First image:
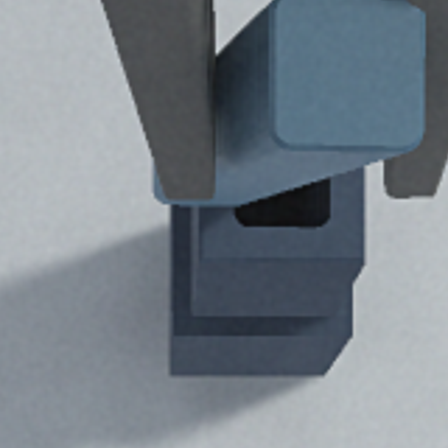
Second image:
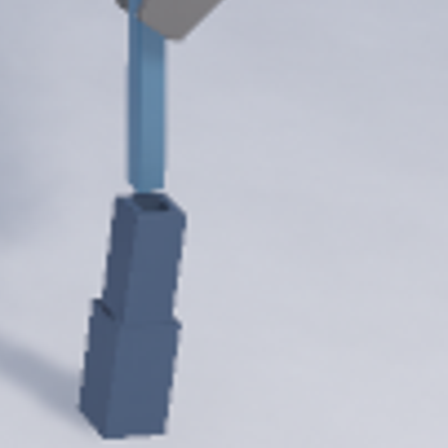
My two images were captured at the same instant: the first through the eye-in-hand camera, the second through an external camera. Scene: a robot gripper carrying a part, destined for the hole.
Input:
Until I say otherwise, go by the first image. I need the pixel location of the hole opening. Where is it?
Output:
[282, 179]

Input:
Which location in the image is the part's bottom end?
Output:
[200, 157]

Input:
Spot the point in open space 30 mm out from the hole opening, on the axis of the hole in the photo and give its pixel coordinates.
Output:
[307, 93]

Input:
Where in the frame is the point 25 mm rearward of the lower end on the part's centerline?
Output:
[236, 136]

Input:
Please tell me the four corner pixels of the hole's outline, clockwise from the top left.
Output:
[233, 131], [330, 132], [331, 227], [234, 227]

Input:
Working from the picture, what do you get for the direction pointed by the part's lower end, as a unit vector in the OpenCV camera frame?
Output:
[-0.18, -0.08, 0.98]

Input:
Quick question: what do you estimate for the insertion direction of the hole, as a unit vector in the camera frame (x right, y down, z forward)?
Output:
[-0.09, 0.08, 0.99]

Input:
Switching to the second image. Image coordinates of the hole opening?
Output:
[151, 204]

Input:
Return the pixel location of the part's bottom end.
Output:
[145, 185]

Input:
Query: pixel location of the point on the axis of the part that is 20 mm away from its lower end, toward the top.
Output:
[146, 121]

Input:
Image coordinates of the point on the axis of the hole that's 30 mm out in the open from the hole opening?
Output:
[165, 101]

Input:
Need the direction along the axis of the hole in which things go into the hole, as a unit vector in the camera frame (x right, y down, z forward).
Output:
[-0.17, 0.87, 0.46]

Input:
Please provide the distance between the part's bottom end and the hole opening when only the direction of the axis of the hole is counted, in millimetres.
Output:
2.4

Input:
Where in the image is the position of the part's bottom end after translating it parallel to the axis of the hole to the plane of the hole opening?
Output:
[144, 193]

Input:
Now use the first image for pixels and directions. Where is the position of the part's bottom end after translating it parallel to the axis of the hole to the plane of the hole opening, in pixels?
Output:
[200, 163]

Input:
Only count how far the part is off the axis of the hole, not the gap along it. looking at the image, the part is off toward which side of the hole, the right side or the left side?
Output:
the left side

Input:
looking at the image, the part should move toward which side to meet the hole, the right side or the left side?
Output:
the right side

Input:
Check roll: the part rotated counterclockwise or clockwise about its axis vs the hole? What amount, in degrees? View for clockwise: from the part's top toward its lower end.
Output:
0°

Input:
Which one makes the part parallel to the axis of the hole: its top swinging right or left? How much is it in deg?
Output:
5° left

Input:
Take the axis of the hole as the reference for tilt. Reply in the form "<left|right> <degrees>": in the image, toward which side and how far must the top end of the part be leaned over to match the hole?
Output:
left 5

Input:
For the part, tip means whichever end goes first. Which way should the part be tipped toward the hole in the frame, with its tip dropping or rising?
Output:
dropping

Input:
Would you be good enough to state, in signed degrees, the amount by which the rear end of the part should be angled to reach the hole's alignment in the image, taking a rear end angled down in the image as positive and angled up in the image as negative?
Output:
-9°

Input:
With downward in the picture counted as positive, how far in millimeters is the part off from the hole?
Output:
-1.3 mm

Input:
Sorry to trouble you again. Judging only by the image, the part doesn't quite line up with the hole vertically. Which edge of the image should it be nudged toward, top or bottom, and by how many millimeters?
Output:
Bottom, 1.3 mm

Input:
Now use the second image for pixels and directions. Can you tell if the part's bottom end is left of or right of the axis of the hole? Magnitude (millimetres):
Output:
2.1 mm left

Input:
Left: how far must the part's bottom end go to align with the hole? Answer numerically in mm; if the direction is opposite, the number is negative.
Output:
-2.1

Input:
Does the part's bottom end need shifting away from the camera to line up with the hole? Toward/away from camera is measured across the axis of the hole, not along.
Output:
No

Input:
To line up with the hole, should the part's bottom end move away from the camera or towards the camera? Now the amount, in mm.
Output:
7.2 mm towards
